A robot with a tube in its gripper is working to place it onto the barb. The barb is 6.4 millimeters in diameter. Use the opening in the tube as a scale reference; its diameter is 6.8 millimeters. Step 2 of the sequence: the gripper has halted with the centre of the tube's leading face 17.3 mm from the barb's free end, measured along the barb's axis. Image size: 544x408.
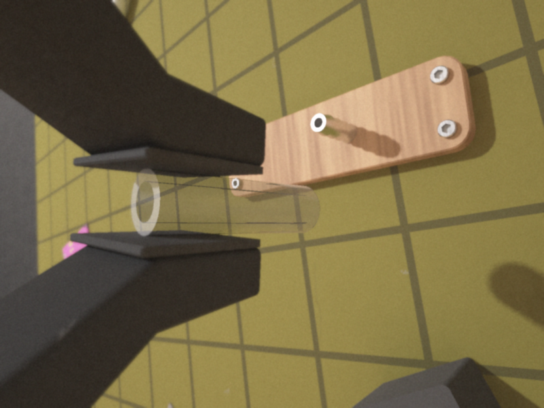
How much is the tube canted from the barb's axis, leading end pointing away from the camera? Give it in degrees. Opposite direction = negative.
-5
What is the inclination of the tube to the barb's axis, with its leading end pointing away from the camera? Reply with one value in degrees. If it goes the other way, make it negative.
-5
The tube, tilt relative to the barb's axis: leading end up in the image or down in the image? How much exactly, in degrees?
Up, 1°
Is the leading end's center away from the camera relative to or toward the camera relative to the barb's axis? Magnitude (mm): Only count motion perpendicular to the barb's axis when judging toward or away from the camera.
Toward, 14 mm
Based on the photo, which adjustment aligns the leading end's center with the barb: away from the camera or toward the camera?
Away
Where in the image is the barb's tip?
[318, 122]
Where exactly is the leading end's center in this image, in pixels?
[302, 209]
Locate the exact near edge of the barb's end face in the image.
[325, 123]
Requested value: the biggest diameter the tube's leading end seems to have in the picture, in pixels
47 px
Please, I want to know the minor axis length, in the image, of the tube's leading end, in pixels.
35 px
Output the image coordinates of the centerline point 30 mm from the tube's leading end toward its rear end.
[187, 204]
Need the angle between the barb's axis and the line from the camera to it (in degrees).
37°
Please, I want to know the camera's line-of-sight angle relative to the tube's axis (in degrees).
42°
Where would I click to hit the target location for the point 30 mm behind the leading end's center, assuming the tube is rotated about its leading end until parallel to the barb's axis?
[196, 205]
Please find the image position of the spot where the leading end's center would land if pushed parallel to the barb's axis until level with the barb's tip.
[341, 210]
